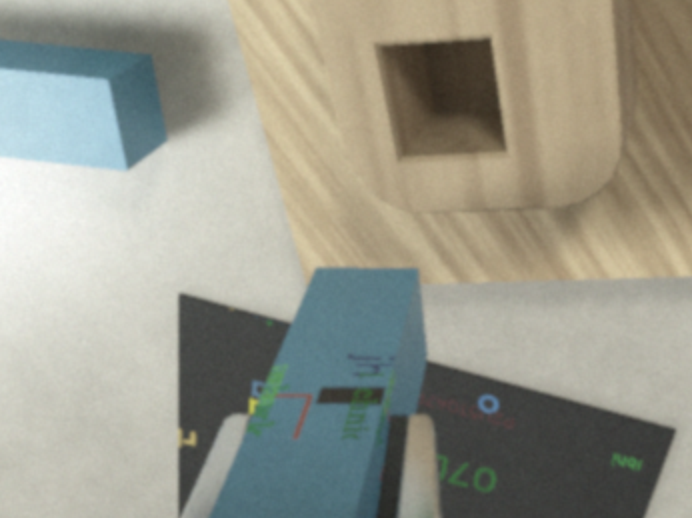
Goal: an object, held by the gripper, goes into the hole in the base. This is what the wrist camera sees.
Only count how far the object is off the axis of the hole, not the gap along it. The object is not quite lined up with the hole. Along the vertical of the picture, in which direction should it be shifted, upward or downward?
Upward
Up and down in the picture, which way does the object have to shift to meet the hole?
Up
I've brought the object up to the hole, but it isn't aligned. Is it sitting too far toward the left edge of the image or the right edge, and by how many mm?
The left edge, 10 mm
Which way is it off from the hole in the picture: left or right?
Left
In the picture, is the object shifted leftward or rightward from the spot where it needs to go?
It's shifted leftward.
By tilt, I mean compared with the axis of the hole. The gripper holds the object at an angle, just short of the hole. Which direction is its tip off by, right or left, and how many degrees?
Left, 8 degrees
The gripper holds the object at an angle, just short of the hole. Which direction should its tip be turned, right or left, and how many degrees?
Right, 8 degrees
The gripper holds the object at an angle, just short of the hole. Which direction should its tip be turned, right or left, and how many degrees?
Right, 8 degrees
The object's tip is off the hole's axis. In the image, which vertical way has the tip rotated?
Up
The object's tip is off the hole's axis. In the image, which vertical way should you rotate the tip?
Down
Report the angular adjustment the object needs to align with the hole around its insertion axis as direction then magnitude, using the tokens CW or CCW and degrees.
CCW 6
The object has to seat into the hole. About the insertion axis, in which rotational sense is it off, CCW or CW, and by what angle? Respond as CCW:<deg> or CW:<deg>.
CW:6
